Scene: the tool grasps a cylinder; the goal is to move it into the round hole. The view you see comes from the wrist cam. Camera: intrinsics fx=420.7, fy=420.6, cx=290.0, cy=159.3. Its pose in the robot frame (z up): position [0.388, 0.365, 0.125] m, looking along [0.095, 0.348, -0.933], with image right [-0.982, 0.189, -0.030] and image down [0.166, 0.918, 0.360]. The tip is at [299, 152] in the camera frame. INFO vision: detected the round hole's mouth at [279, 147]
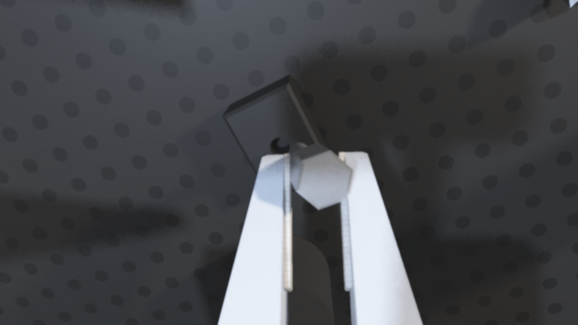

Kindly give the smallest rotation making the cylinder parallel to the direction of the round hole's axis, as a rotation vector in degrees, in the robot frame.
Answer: [-11, 10, 0]
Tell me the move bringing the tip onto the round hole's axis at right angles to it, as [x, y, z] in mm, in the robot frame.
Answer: [5.5, 0.0, 0.0]
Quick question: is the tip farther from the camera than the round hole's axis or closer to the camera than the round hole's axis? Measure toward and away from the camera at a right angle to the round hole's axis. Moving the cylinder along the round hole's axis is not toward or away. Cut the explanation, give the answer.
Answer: Closer
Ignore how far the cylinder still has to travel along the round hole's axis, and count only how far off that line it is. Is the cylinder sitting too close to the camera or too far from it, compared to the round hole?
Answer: Too close
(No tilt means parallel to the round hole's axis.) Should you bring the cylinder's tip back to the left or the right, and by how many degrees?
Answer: The right, 6.1°
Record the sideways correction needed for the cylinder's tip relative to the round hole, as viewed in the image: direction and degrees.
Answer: Right, 6.1°
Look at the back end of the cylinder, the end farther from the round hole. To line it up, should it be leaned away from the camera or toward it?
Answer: Away
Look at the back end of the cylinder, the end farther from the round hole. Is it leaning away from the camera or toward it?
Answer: Toward it
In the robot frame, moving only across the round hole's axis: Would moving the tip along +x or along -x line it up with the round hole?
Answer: +x
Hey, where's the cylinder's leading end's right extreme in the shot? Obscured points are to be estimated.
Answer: [309, 153]
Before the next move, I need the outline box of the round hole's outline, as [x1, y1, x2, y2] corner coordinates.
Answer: [269, 137, 290, 156]
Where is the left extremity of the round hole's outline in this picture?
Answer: [269, 146]
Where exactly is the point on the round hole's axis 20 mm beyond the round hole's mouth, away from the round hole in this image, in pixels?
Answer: [275, 175]
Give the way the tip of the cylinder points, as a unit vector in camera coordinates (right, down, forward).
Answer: [-0.10, -0.14, 0.98]
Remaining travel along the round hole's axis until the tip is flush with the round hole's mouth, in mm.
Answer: 7.1 mm
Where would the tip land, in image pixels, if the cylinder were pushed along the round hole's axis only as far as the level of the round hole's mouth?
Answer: [299, 143]
